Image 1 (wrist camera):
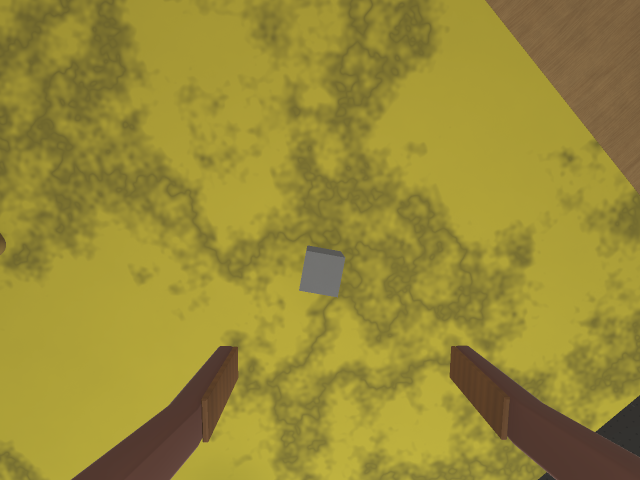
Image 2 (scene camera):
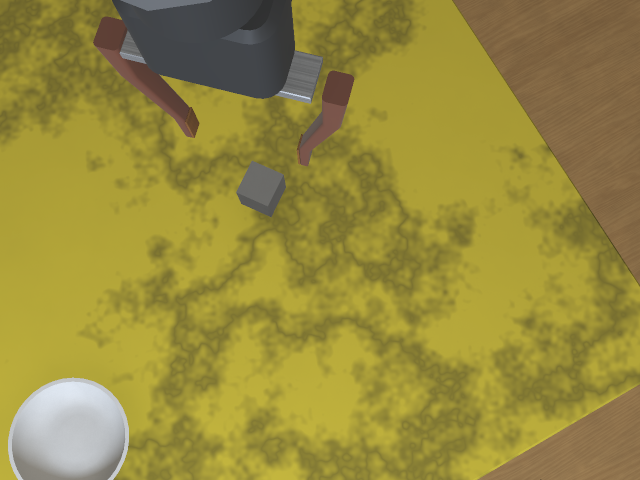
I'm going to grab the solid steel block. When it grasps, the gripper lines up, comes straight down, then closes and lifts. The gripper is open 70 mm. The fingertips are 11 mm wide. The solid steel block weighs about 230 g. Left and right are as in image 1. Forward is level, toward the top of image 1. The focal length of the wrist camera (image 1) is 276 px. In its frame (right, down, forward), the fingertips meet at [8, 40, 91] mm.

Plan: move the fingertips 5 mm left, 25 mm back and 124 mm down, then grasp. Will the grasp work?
No
